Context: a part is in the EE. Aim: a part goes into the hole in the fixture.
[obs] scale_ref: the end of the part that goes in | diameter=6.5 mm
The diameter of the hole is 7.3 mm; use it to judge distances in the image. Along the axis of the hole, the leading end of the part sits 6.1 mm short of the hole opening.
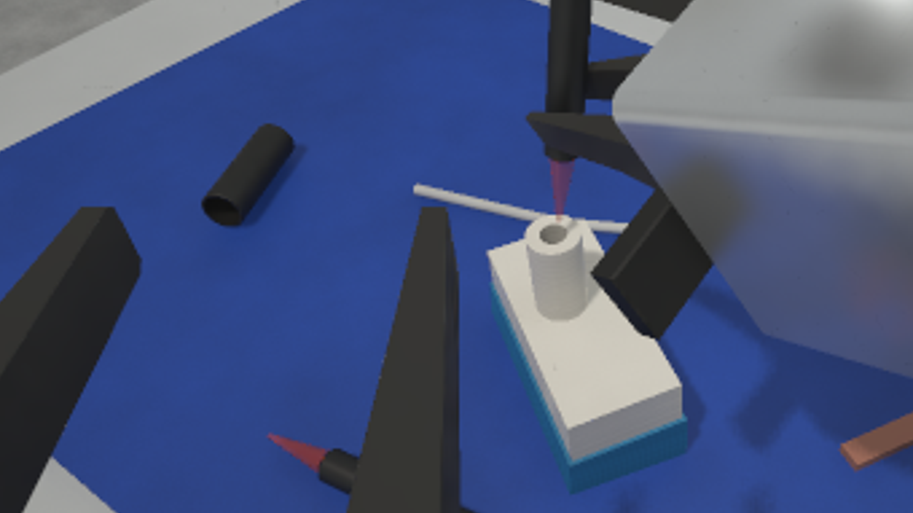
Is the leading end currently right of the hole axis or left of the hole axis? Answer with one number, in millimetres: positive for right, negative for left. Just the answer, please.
2

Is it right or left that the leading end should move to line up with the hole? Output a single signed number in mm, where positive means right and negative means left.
-2

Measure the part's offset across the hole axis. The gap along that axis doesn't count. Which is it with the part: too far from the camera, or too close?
Too close to the camera, 2 mm.

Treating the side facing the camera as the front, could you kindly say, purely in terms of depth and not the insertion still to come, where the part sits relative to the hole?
In front of it

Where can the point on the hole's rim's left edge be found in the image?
[539, 235]

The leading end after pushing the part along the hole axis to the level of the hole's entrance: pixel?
[560, 238]

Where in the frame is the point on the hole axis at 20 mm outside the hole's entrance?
[545, 175]

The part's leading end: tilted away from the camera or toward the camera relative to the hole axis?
Toward

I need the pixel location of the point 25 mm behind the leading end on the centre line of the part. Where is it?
[563, 133]

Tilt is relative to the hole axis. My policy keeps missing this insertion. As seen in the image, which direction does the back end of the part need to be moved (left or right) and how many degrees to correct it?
Left, 8 degrees

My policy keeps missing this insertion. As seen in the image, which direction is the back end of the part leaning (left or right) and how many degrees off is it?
Right, 8 degrees

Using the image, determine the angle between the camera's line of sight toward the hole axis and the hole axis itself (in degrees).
46

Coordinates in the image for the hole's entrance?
[553, 234]

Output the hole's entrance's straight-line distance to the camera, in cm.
23.8 cm

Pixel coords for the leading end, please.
[558, 220]
